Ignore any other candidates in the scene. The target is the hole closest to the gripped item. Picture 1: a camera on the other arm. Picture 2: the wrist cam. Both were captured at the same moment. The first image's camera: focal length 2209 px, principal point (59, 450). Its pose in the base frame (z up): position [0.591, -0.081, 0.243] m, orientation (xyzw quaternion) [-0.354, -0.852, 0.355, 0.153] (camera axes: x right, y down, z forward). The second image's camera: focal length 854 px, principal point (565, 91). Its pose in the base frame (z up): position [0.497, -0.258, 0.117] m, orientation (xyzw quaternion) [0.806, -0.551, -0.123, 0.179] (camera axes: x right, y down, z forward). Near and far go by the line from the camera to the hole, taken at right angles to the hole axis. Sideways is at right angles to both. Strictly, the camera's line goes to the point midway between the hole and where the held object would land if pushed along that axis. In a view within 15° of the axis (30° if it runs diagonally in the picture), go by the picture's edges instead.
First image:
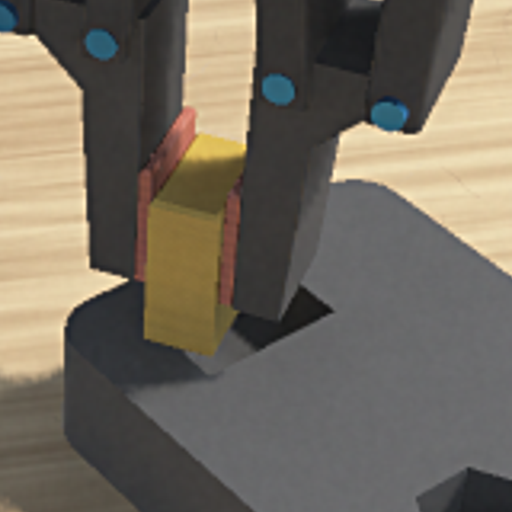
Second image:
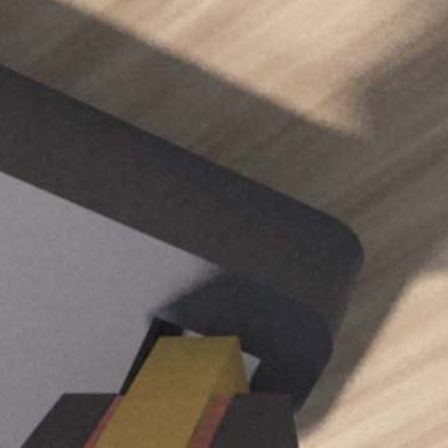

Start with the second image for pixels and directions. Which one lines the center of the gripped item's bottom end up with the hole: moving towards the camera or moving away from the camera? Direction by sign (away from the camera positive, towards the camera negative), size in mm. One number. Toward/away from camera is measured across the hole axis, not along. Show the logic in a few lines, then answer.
The second image: leading end at (213, 384), hole at (181, 396)
The first image: leading end at (200, 313), hole at (238, 314)
Let g be the gap along the axis, d the offset away from the second image's camera, and s the offset to the right in the second image
s ≈ 3.3 mm
In the second image it looks -3.0 mm out along the axis: 0.76 g + 0.66 d - 0.01 s = -3.0
In the first image it looks -5.9 mm across the axis (right is positive): 0.73 d - 0.68 s = -5.9
Solving: g = 0.4 mm, d = -5.0 mm
Answer: 5.0
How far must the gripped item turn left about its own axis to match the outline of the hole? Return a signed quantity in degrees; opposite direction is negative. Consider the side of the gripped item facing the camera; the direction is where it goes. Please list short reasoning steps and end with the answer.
Across its leading end, its midline runs from (181, 384) to (245, 384)
Matched to the hole, that would run from (182, 372) to (243, 396)
So it's rolled about 30° left
Answer: -30
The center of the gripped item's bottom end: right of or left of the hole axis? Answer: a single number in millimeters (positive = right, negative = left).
3.3
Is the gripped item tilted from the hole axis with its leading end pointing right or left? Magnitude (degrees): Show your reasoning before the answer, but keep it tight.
Leading end at (213, 384)
10 mm back along its center line: (187, 438)
If it were straight, that would be at (185, 438)
The difference has a component of 1.4 px right
At about 7.52 px/mm, that's 1.4 / 7.52 = 0.2 mm
Its tail end leans asin(0.2 / 10) = 1° that way, so its leading end points left
Answer: Left, 1°
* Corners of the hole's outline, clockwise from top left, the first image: (141, 317), (265, 256), (335, 311), (210, 376)
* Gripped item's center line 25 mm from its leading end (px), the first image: (208, 181)
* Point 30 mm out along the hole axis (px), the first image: (252, 156)
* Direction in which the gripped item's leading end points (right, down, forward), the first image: [0.00, 0.72, 0.69]
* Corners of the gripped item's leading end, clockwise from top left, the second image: (168, 337), (235, 336), (254, 428), (192, 429)
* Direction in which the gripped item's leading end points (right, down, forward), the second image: [-0.02, -0.43, 0.90]
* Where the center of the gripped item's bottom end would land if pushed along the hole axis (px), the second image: (214, 382)
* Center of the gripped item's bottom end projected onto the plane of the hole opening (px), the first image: (200, 315)
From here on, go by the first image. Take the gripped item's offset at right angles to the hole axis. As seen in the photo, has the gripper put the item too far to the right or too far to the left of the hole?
It has put it too far to the left.
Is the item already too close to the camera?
Yes
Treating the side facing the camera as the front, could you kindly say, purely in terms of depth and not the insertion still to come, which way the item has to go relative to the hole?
Toward the back
